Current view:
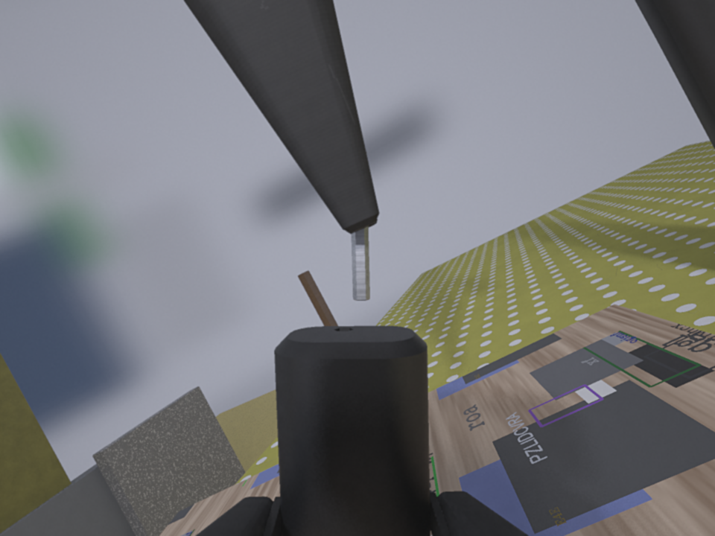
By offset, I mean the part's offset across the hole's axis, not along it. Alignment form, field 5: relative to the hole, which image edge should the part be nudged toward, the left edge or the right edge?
Left edge
